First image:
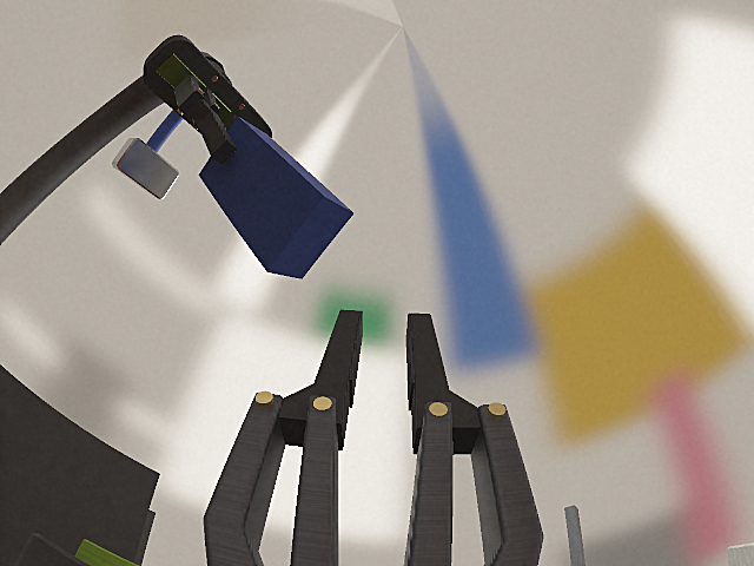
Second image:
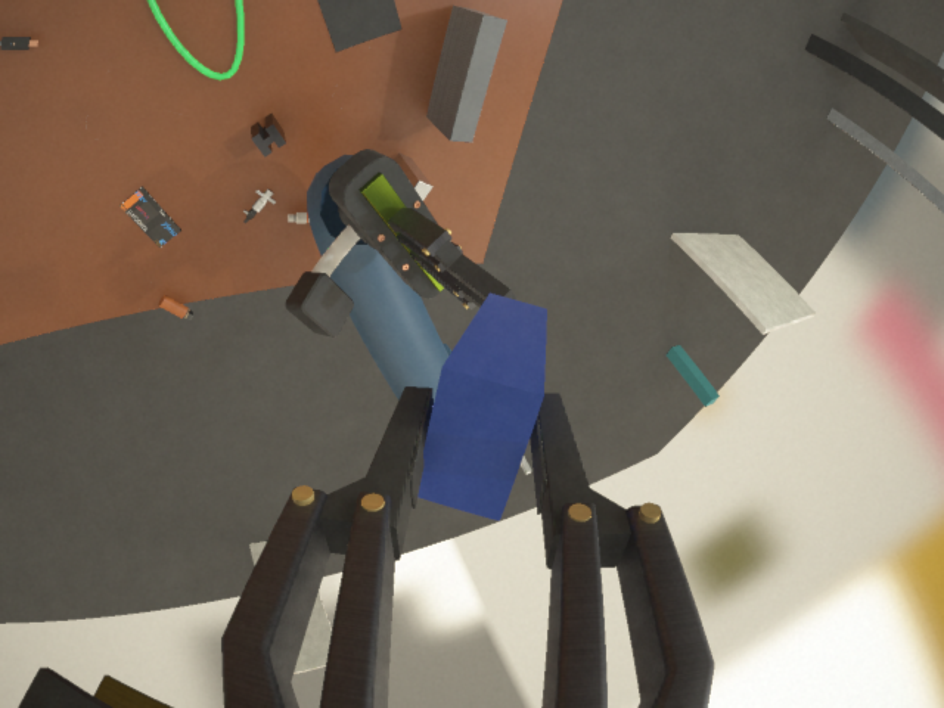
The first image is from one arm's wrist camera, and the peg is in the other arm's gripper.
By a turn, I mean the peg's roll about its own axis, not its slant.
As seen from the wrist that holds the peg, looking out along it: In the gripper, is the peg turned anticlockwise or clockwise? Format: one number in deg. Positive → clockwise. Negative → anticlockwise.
11
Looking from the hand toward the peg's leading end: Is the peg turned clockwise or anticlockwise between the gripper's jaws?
clockwise
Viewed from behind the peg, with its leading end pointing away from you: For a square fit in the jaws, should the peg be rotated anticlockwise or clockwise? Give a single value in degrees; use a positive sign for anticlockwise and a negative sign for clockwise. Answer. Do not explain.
11
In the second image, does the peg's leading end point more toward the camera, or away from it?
away
